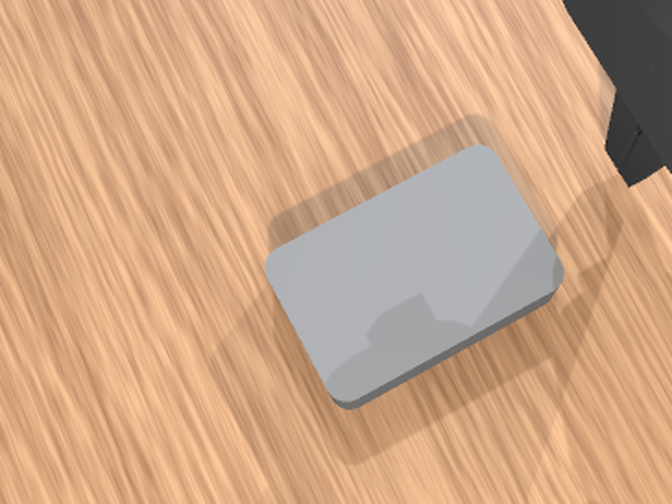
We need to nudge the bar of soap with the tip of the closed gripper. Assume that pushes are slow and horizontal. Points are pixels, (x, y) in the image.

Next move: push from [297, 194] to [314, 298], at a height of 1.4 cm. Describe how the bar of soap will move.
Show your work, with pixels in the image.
In the image, it goes mostly down.
The center of mass is at [413, 277].
The push's line passes left of the center of mass.
Pushing down, left of the center of mass, turns it counterclockwise.
Answer: It slides, and turns counterclockwise by about 25° (seen from above).
